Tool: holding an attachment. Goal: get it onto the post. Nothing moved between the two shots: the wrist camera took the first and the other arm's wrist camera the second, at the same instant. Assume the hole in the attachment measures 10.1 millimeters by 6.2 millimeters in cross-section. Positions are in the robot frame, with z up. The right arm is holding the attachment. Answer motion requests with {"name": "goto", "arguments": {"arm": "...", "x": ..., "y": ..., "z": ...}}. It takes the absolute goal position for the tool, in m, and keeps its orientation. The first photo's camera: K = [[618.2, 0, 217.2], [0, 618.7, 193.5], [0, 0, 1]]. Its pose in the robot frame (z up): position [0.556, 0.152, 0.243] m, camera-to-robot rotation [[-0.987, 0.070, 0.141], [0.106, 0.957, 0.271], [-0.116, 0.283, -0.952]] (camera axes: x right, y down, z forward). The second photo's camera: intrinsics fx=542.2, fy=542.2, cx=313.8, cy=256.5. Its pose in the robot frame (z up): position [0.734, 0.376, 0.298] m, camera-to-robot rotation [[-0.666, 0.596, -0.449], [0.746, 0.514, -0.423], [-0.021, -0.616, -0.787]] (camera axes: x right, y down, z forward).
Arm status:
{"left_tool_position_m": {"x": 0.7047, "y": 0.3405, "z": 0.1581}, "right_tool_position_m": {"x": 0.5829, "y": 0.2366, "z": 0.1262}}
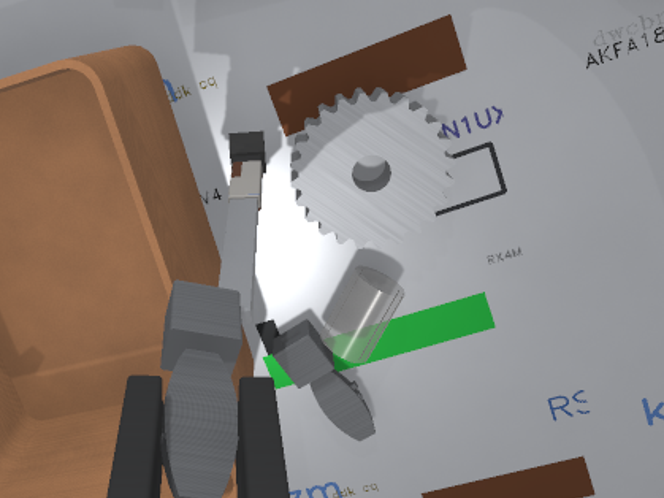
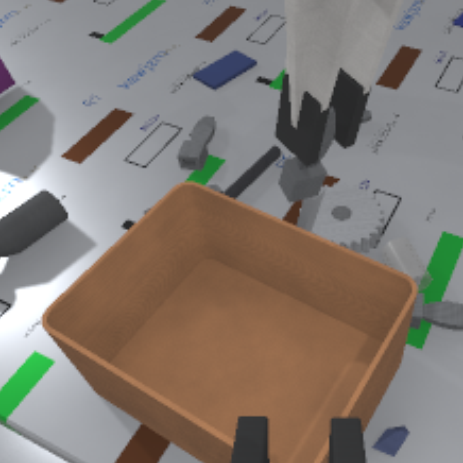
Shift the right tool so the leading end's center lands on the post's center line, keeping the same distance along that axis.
{"name": "goto", "arguments": {"arm": "right", "x": 0.5749, "y": 0.2427, "z": 0.1245}}

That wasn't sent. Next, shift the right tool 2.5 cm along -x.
{"name": "goto", "arguments": {"arm": "right", "x": 0.5579, "y": 0.2366, "z": 0.1262}}
